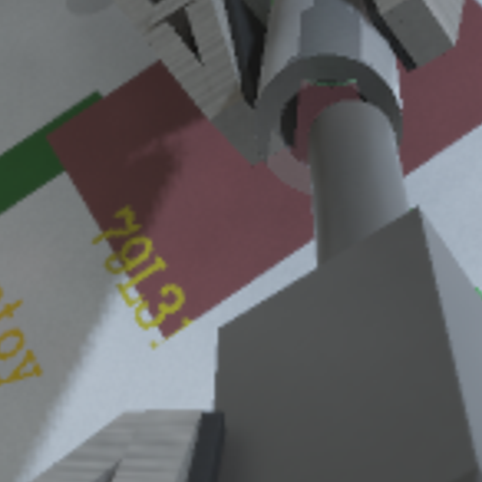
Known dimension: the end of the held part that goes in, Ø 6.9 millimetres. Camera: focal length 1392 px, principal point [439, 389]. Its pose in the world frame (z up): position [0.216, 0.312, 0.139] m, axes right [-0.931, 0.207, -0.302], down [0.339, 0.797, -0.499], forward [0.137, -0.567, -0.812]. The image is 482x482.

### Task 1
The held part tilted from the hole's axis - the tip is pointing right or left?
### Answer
Left
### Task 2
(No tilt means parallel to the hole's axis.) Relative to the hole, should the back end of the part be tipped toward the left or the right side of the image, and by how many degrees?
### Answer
Toward the left side, 2.6 degrees
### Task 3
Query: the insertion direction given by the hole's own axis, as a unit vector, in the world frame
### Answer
[0.00, -0.91, -0.42]
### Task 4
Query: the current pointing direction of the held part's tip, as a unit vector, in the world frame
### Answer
[0.04, -0.92, -0.40]
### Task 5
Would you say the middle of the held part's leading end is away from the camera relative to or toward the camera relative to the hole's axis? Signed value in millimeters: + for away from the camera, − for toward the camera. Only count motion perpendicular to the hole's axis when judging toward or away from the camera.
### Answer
0
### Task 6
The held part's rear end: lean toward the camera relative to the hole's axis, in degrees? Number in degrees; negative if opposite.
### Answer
-0.3
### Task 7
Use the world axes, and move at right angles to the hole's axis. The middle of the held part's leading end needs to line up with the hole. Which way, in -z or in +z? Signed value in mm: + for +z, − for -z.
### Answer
0
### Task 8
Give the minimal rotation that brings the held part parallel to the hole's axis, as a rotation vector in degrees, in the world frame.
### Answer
[1, 1, -2]
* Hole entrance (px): [328, 127]
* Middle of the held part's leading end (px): [351, 141]
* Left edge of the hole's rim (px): [280, 127]
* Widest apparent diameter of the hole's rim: 96 px
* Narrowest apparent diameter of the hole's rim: 91 px
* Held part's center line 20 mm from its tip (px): [366, 250]
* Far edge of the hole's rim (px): [328, 172]
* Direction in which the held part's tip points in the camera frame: [-0.11, -0.52, 0.85]
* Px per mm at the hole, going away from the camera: 11.6
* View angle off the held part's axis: 21.4°
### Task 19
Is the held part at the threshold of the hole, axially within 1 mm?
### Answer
No
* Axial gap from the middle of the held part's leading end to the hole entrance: 4 mm
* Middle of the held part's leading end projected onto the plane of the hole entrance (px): [351, 124]
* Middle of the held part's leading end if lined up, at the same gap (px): [328, 144]
